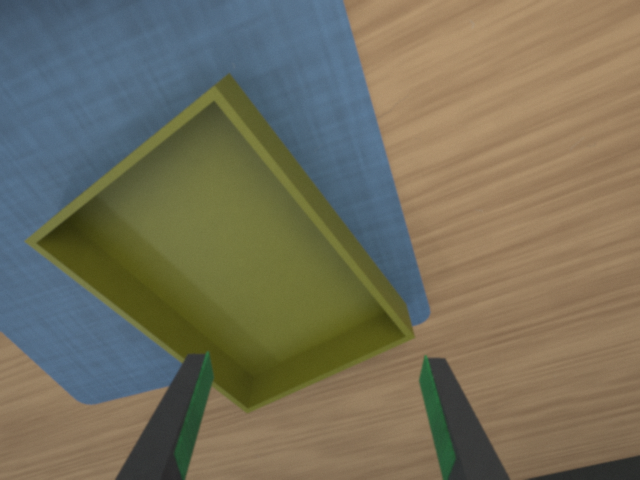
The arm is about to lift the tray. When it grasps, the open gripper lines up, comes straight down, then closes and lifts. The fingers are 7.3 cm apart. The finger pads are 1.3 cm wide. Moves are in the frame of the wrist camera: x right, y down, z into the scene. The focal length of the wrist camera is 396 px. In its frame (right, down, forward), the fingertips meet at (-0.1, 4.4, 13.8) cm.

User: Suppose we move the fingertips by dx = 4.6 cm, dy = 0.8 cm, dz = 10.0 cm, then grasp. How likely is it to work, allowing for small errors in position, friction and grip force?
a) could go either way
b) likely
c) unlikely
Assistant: b
